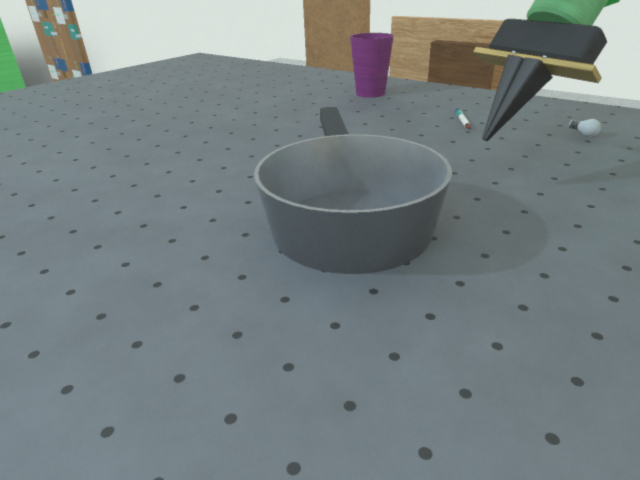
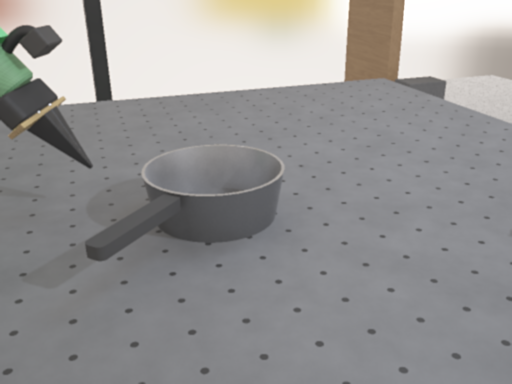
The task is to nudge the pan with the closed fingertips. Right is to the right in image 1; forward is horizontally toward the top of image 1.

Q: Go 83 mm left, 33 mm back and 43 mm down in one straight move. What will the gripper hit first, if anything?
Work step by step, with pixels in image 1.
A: Path of the gripper's tip: (484, 140) to (403, 196)
Height above the table: 56 mm to 13 mm
After 81 mm, a finger hits the pan at (415, 185).
Answer: The pan
